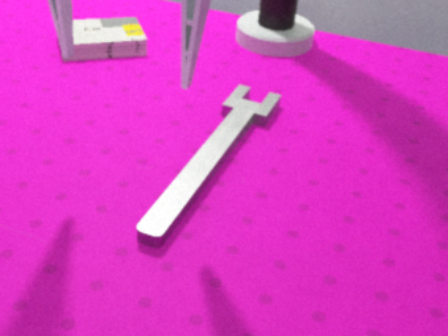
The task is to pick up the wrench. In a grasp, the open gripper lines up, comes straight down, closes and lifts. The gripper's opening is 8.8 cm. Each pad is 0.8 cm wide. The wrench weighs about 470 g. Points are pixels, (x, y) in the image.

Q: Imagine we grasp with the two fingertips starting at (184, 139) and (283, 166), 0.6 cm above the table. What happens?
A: It's held firmly, and lifts cleanly.
